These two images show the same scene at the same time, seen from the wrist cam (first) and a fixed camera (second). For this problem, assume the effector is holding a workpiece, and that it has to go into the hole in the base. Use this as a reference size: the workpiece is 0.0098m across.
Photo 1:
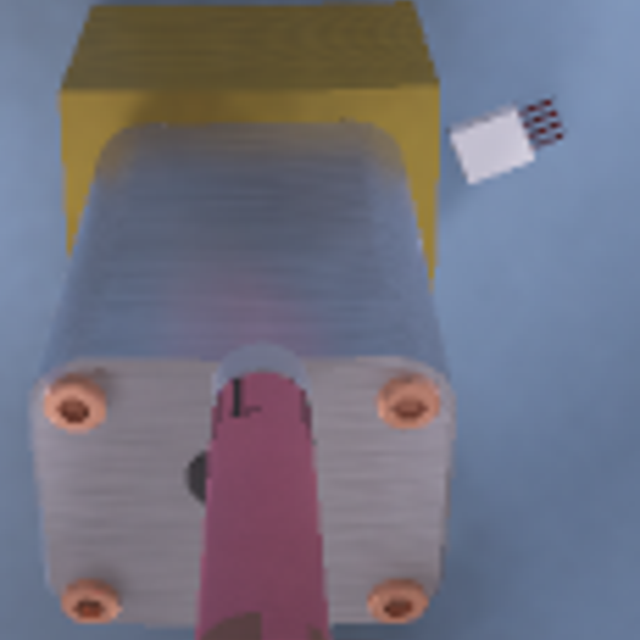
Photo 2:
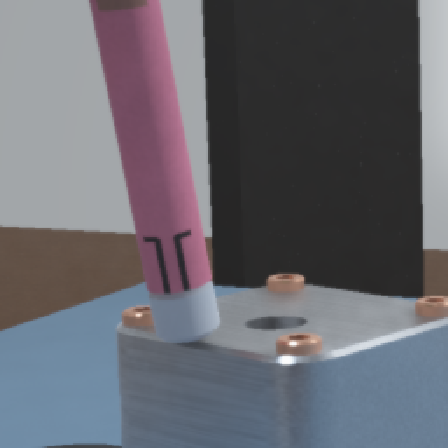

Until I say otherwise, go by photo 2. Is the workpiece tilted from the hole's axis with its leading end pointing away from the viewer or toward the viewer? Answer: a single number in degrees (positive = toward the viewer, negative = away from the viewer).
-6

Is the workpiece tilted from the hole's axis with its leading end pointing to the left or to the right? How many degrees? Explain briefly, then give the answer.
Leading end at (189, 333)
30 mm back along its center line: (154, 151)
If it were straight, that would be at (181, 146)
The difference has a component of 26.6 px to the left
At about 6.82 px/mm, that's 26.6 / 6.82 = 3.9 mm
Its tail end leans asin(3.9 / 30) = 7° that way, so its leading end points to the right
=> right, 7°

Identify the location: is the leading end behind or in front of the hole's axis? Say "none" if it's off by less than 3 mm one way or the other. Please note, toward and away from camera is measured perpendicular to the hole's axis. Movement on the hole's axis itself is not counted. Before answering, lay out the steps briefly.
Photo 2: leading end at (189, 333), hole at (275, 322)
Photo 1: leading end at (261, 378), hole at (231, 478)
Let g be the gap along the axis, d the offset away from photo 2's camera, and s the offset to the right in photo 2
s ≈ -13.5 mm
In photo 2 it looks -1.1 mm out along the axis: 0.97 g + 0.22 d + 0.01 s = -1.1
In photo 1 it looks 2.6 mm across the axis (right is positive): 0.77 d - 0.63 s = 2.6
Solving: g = 0.7 mm, d = -7.7 mm
=> in front

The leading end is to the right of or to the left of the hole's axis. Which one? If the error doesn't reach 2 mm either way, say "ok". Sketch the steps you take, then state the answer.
Leading end at (189, 333), hole at (275, 322)
Gap along the axis ≈ 0.8 mm
Pushed straight in, it lands at (189, 338)
Its miss has a component of 86.8 px to the left
Scale that way ≈ 6.41 px/mm
Offset = 86.8 / 6.41 = 13.5 mm
=> left

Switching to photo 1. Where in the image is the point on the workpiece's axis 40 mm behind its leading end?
(262, 574)

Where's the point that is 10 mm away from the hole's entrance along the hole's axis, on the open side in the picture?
(229, 533)

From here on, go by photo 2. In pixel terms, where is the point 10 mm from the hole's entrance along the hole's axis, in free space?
(273, 263)

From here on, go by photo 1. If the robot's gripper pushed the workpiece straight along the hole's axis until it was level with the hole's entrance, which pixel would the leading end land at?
(261, 374)

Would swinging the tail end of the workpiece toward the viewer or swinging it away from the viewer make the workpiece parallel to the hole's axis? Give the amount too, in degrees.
away, 9°

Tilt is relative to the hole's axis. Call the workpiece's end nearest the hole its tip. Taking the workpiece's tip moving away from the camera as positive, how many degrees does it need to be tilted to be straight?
-9°
